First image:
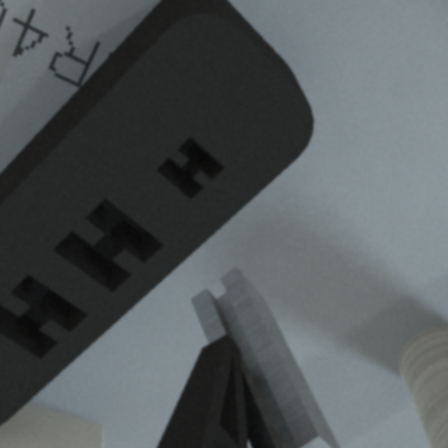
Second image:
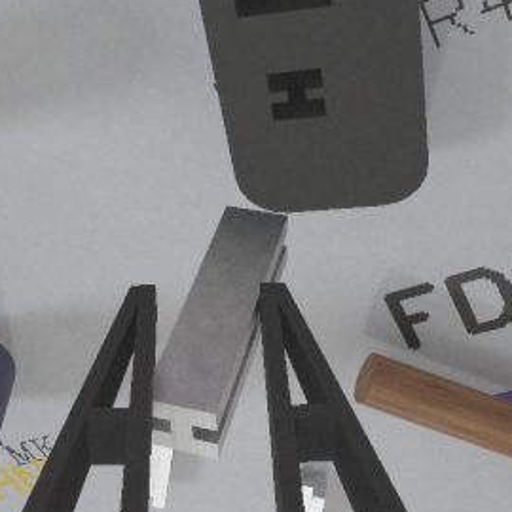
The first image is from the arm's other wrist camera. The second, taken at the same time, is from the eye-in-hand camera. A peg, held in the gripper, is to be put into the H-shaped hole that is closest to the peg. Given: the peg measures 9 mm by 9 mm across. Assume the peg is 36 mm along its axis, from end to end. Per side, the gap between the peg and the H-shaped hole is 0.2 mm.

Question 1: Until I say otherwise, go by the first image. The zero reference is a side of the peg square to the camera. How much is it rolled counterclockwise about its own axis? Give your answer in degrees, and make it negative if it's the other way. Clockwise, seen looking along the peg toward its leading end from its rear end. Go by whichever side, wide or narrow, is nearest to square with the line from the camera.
14
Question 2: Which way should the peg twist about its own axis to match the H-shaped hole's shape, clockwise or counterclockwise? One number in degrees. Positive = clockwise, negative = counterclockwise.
-10
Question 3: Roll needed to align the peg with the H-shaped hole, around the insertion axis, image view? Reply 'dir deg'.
ccw 10
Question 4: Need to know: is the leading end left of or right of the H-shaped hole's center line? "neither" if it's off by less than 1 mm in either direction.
Right
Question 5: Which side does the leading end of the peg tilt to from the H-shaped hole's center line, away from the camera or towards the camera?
Towards
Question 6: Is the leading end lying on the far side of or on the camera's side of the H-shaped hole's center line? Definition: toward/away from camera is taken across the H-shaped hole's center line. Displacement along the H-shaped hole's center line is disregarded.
Far side
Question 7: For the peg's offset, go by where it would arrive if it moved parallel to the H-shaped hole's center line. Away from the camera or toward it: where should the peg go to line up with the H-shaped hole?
Toward it
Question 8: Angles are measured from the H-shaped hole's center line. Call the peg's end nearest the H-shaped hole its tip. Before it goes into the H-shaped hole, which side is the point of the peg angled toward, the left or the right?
It's angled toward the left.
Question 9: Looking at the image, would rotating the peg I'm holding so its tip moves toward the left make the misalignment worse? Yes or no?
Yes
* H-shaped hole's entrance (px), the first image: (190, 169)
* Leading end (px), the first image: (227, 298)
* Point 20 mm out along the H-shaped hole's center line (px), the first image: (201, 220)
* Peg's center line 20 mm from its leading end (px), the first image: (267, 384)
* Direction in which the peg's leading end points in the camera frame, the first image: [-0.29, -0.67, 0.68]
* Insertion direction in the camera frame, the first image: [-0.14, -0.63, 0.76]
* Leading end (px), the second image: (257, 233)
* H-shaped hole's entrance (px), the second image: (296, 95)
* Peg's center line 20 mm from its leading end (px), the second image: (218, 332)
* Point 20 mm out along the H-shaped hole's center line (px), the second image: (289, 157)
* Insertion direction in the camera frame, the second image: [0.15, -0.63, 0.76]
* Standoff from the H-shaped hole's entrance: 40.5 mm
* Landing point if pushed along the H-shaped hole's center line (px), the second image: (278, 95)
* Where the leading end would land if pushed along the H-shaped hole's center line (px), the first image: (201, 180)
